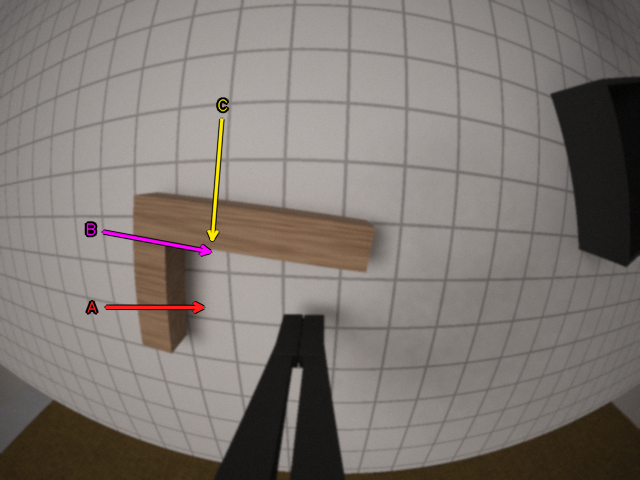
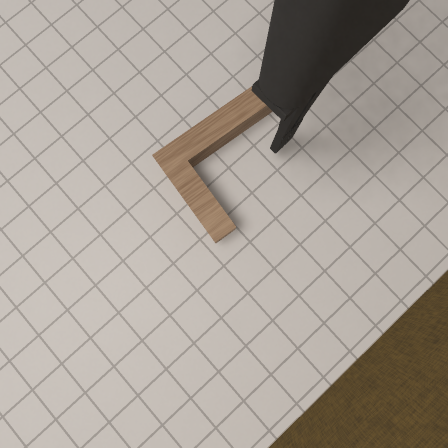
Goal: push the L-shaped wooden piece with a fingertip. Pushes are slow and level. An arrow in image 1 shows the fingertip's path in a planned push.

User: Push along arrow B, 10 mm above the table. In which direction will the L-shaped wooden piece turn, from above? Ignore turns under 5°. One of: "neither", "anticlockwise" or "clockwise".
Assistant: neither
